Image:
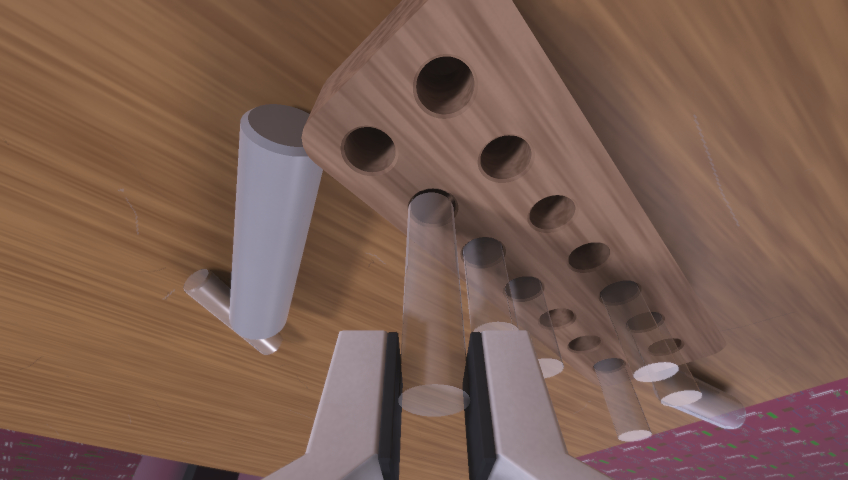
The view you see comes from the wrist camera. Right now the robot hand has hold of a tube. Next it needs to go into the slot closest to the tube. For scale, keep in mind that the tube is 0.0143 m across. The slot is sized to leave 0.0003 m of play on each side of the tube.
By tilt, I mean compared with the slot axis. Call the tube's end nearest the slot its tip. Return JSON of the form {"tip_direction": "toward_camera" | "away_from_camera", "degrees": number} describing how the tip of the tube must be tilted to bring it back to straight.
{"tip_direction": "toward_camera", "degrees": 2}
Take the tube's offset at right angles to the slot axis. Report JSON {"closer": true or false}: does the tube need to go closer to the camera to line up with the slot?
{"closer": false}
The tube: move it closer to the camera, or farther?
Farther
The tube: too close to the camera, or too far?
Too close
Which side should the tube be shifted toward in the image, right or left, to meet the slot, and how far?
Right, 0.7 mm
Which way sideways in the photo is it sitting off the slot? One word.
left
